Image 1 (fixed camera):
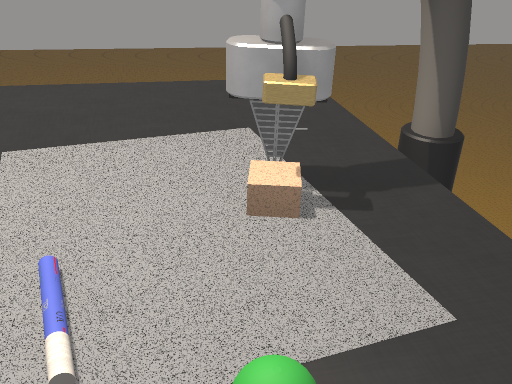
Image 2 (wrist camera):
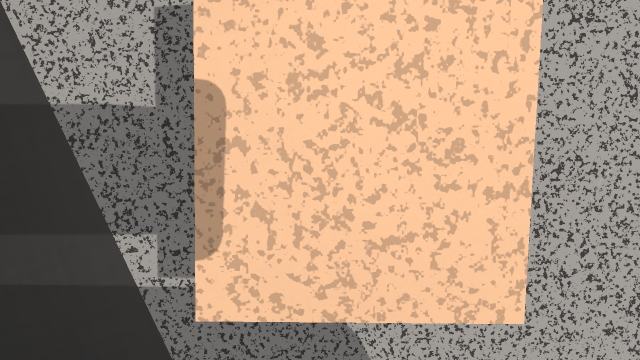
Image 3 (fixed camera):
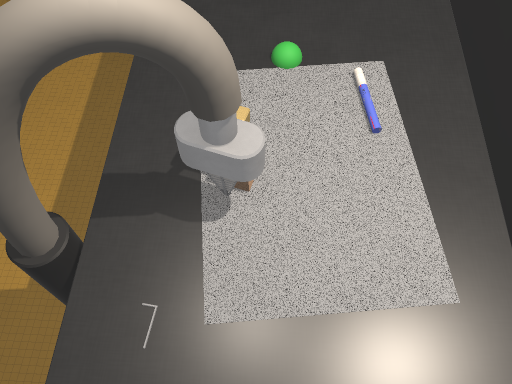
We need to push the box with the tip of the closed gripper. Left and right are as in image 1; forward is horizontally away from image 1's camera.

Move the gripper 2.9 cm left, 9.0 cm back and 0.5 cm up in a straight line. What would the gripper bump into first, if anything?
The box
